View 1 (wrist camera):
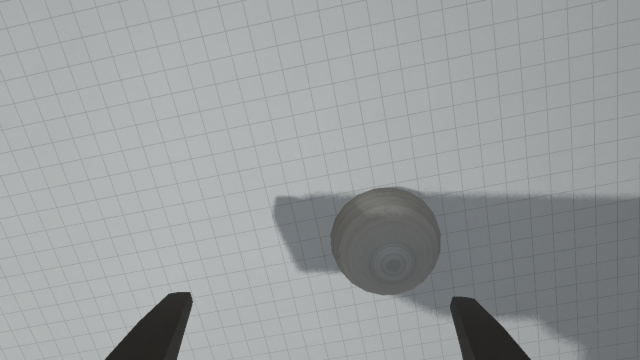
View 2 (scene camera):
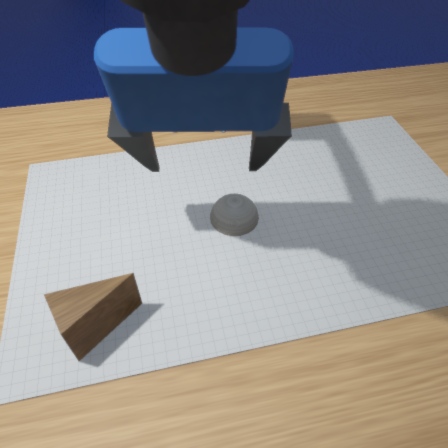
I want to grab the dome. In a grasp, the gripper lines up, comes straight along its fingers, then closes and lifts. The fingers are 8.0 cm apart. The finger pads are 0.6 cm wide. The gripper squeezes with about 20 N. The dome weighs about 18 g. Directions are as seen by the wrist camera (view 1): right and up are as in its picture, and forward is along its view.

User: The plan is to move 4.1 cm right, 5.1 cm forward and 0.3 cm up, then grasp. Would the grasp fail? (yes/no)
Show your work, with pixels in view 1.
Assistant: Open fingertips: [323, 255] and [506, 258]
Their height above the table: 0.7 cm
Way in: clear.
The fingers overlap it by 1.6 cm from their tips.
Width at the pads: 4.4 cm
Once gripped, the pads press on it about 25° from head-on.
Weight: about 18 g
Center of mass: [387, 248]
The pads can hold that.
Answer: no
